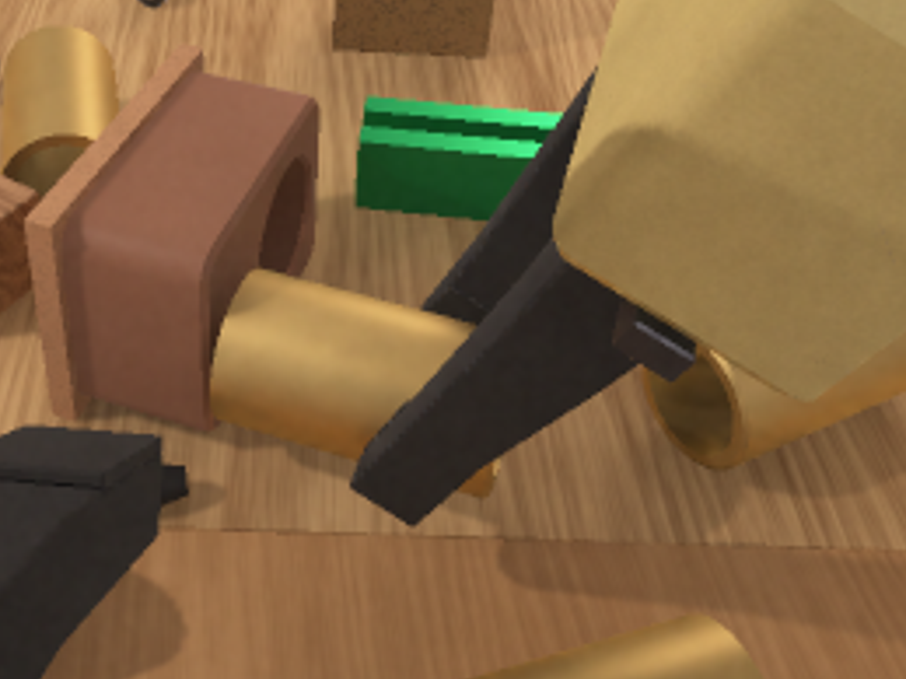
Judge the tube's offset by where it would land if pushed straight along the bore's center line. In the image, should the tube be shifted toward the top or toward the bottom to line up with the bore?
Toward the top
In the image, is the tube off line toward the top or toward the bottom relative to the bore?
Toward the bottom
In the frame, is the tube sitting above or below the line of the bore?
Below
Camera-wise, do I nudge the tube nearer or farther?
farther
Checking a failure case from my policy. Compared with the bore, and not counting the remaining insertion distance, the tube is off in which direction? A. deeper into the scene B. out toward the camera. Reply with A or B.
B
